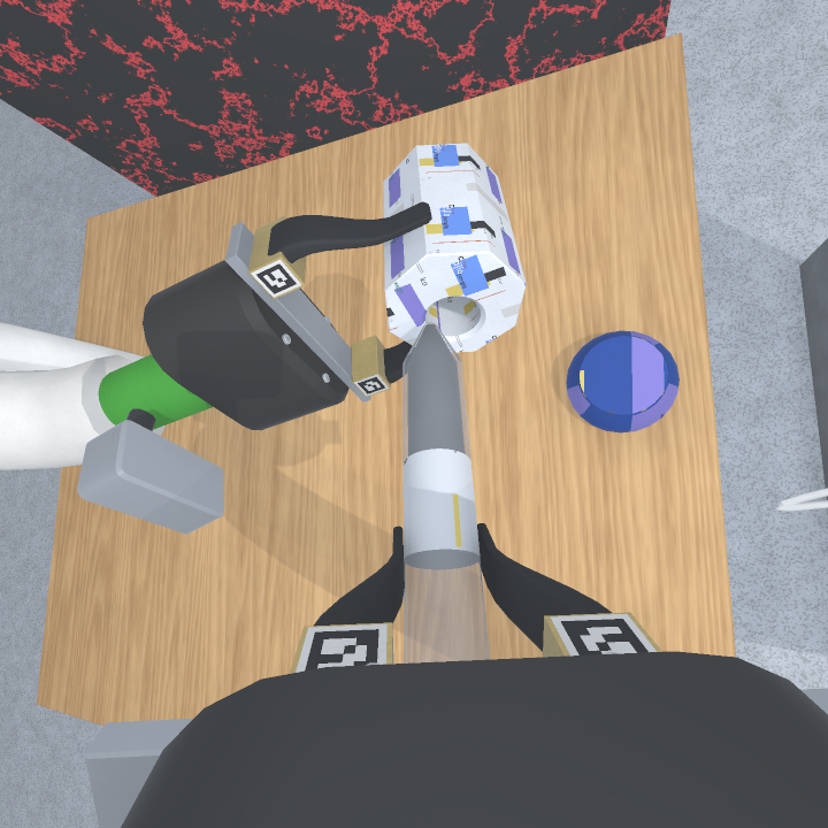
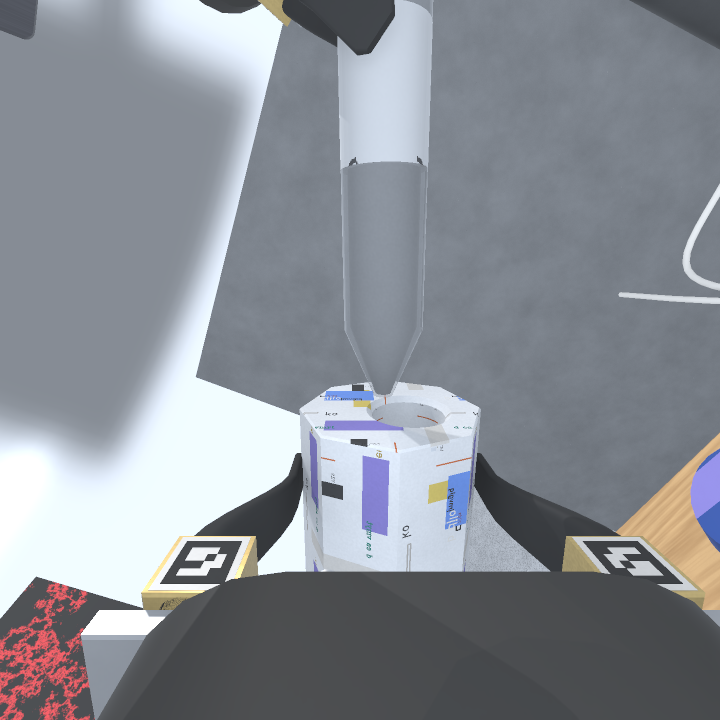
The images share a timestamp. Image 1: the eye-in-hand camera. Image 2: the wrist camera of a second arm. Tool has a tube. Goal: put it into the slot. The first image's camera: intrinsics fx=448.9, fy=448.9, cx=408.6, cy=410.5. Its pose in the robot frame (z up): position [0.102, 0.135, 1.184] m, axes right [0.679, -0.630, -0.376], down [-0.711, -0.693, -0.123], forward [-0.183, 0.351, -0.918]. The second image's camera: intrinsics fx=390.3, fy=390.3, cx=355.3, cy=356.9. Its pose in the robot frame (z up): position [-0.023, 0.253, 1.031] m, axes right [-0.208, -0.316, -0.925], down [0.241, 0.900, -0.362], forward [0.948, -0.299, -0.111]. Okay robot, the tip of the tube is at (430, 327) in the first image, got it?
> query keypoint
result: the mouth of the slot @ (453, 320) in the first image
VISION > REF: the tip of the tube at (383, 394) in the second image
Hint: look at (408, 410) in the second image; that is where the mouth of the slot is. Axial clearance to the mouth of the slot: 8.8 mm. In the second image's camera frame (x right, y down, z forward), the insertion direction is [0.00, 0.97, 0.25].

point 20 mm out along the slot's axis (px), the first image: (457, 354)
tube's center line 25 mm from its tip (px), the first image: (432, 372)
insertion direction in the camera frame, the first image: [-0.04, -0.84, 0.54]
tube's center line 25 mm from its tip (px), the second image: (383, 318)
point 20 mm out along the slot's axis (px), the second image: (410, 354)
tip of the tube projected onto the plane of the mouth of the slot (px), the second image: (382, 419)
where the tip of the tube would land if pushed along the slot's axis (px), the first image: (428, 312)
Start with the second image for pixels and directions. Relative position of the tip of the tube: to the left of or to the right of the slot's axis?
left
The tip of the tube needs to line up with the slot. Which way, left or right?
right
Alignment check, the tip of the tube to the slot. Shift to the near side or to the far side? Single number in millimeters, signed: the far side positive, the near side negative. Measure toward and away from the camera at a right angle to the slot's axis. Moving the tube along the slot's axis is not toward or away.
9
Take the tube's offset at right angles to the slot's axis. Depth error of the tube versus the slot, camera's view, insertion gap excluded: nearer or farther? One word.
nearer
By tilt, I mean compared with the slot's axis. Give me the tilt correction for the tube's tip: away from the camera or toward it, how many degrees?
Toward the camera, 2°
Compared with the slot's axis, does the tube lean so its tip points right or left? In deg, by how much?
1° right
